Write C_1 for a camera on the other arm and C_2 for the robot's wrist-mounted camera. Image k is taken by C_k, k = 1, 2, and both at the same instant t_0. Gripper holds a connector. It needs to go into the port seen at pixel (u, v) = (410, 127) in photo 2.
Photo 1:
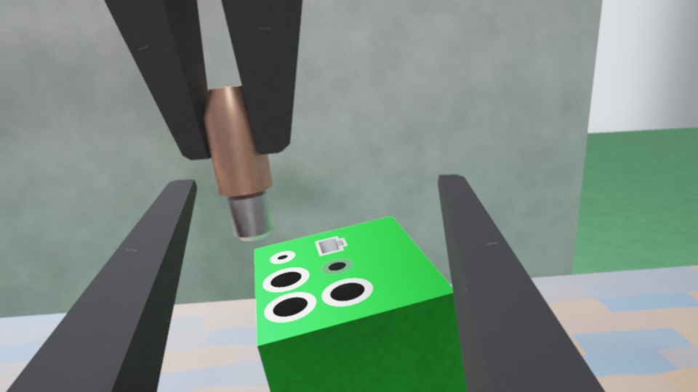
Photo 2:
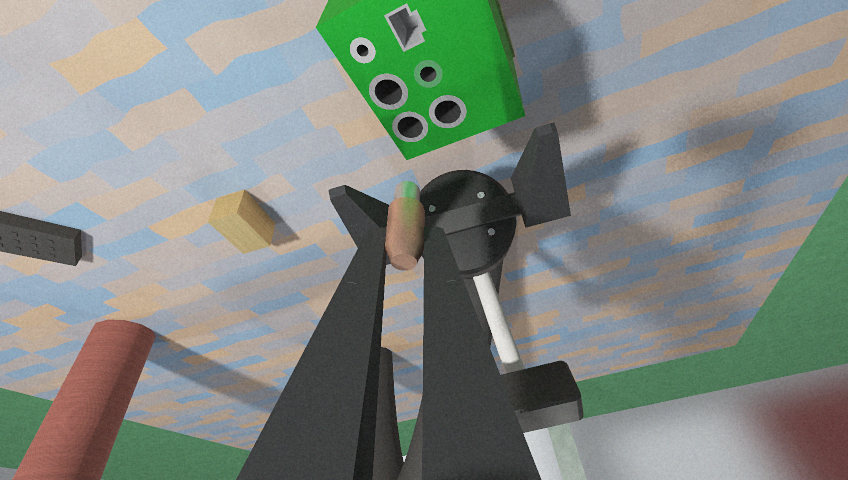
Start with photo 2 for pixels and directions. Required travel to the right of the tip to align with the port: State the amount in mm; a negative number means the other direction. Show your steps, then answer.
Tip at (407, 188), port at (410, 127)
Gap along the axis ≈ 30.0 mm
Pushed straight in, it lands at (411, 144)
Its miss has a component of 2.5 px to the right
Scale that way ≈ 2.1 px/mm
Offset = 2.5 / 2.1 = 1.2 mm
=> -1.2

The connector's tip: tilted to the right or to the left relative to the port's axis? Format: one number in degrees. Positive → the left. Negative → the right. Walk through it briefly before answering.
Tip at (407, 188)
30 mm back along its center line: (404, 238)
If it were straight, that would be at (402, 243)
The difference has a component of 1.9 px to the right
At about 2.58 px/mm, that's 1.9 / 2.58 = 0.7 mm
Its back end leans asin(0.7 / 30) = 1° that way, so its tip points to the left
=> +1

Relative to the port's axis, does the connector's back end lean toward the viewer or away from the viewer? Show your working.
If it were straight, the connector would be seen about 45° from end-on
It's seen about 40° from end-on
Its back end leans 45 - 40 = 5° toward the viewer, so its tip points away from the viewer
=> toward

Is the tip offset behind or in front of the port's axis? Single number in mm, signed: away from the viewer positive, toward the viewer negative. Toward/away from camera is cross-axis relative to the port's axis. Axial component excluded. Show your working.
Photo 2: tip at (407, 188), port at (410, 127)
Photo 1: tip at (254, 236), port at (290, 306)
Let g be the gap along the axis, d the offset away from photo 2's camera, and s the offset to the right in photo 2
s ≈ 1.2 mm
In photo 2 it looks 25.7 mm out along the axis: 0.59 g + 0.81 d = 25.7
In photo 1 it looks 21.7 mm out along the axis: 0.87 g - 0.41 d - 0.29 s = 21.7
Solving: g = 30.0 mm, d = 9.9 mm
=> +9.9
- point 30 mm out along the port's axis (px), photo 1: (268, 221)
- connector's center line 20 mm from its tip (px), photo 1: (242, 167)
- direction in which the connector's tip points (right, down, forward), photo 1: [0.12, 0.96, 0.25]
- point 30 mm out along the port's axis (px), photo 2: (406, 171)
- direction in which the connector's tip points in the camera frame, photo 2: [-0.01, -0.74, 0.67]
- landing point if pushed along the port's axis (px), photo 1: (278, 325)

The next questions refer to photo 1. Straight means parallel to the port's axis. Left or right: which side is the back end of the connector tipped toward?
Right

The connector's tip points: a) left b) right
a
